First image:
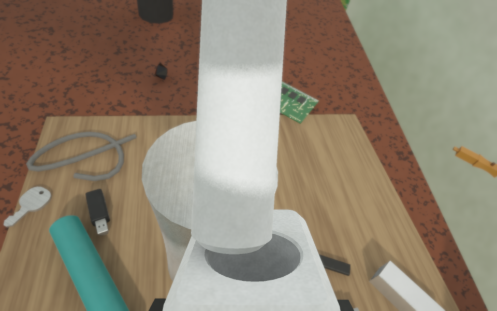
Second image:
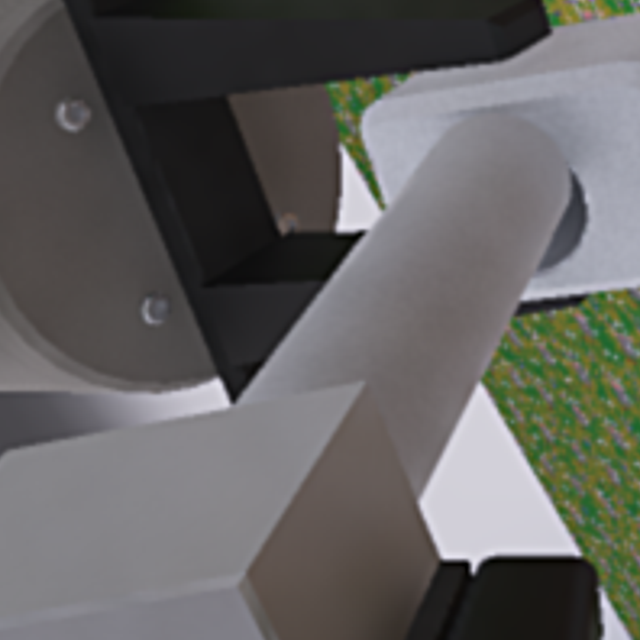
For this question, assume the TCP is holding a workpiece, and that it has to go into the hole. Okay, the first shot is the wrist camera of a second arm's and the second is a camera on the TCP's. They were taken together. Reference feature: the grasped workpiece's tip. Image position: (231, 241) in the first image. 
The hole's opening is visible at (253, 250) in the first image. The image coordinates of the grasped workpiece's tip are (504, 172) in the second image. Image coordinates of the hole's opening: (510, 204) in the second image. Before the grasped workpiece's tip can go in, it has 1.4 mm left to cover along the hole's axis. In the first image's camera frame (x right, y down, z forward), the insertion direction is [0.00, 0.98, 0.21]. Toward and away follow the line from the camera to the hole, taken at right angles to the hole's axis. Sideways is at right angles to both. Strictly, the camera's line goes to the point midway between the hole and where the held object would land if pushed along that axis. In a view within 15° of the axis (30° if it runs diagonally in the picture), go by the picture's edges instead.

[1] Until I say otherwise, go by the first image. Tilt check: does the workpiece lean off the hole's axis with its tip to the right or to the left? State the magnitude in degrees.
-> Left, 4 degrees

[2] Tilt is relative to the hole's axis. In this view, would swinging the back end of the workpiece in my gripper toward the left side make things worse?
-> No

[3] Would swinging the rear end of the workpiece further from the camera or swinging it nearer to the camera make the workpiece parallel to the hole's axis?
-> Nearer

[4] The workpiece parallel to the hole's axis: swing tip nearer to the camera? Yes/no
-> No

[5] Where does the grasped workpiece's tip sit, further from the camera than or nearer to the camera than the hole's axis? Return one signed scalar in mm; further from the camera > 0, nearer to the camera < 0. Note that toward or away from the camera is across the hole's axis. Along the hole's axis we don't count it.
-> 1.6
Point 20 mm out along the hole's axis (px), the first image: (254, 164)
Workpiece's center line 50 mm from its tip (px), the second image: (362, 398)
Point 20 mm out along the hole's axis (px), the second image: (437, 277)
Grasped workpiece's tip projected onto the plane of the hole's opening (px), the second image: (508, 168)
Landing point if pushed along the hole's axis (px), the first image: (231, 247)

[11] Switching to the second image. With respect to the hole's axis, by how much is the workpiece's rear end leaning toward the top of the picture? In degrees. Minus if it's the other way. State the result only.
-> -8

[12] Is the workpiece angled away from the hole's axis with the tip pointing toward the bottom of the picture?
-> No
